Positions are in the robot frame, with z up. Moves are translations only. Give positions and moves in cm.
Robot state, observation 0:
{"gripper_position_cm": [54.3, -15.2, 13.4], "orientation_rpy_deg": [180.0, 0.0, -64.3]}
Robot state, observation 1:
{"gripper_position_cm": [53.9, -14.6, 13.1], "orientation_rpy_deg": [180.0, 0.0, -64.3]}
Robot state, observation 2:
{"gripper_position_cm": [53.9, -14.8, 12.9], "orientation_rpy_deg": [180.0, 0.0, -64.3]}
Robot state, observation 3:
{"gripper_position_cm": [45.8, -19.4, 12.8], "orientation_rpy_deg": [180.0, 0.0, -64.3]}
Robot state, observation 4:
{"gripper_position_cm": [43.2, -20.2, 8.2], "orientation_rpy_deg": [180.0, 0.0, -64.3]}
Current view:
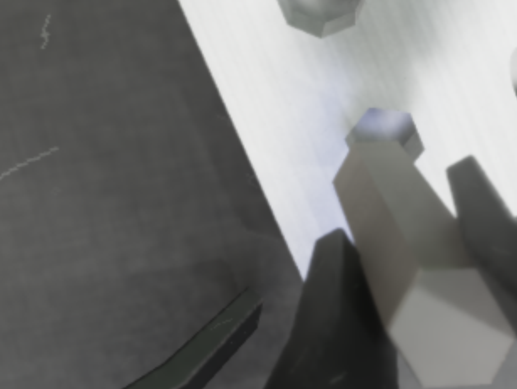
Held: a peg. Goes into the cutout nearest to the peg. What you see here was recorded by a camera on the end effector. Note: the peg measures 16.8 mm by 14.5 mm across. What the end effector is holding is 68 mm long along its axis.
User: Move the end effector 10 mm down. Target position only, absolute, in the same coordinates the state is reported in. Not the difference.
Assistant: [43.2, -20.2, 7.2]
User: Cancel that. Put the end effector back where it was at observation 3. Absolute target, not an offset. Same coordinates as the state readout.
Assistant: [45.8, -19.4, 12.8]
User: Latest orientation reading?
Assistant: [180.0, 0.0, -64.3]
